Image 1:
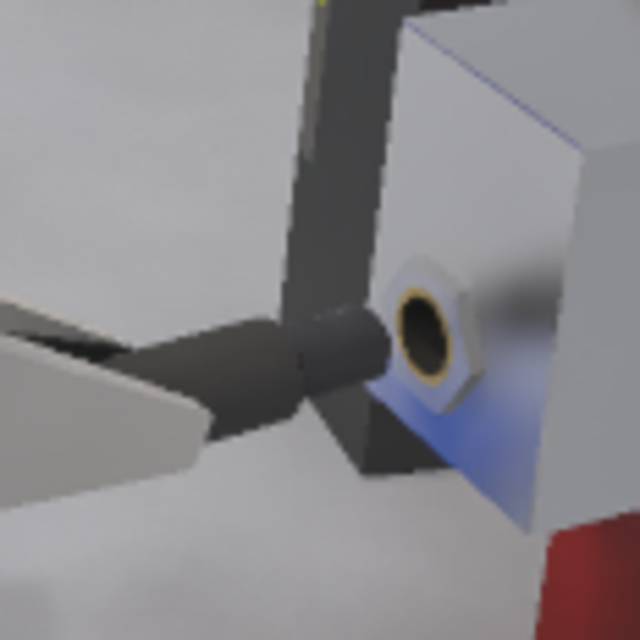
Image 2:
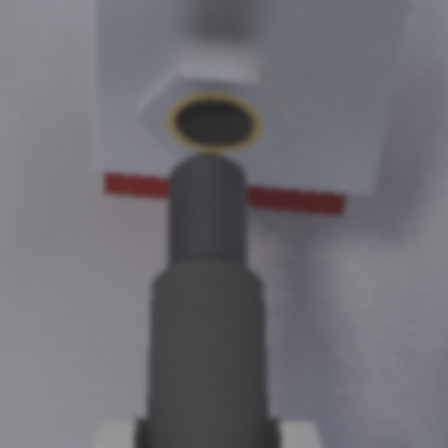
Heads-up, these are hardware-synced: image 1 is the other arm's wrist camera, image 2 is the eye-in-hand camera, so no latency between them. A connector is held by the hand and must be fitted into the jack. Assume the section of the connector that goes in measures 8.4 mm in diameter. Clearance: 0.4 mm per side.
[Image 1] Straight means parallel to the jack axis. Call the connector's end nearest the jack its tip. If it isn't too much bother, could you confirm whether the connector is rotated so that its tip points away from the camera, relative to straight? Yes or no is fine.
Yes
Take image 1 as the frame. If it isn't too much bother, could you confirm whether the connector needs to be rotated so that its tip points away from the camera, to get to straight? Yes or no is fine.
No
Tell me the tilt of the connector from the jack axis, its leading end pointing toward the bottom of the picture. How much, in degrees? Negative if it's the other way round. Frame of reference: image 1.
-2
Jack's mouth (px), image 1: (423, 335)
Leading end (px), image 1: (375, 339)
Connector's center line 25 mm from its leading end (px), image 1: (187, 392)
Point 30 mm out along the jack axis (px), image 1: (190, 388)
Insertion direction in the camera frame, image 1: [0.89, -0.10, 0.45]
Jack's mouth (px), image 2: (214, 123)
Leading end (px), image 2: (207, 168)
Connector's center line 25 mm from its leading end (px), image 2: (207, 399)
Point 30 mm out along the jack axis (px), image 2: (193, 388)
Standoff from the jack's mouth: 6.3 mm
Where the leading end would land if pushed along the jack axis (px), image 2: (211, 119)
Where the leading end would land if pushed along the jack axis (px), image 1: (422, 329)
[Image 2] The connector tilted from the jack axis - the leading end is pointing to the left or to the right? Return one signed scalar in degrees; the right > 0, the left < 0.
-4
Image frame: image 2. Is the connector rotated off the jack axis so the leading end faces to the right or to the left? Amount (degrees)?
Left, 4°
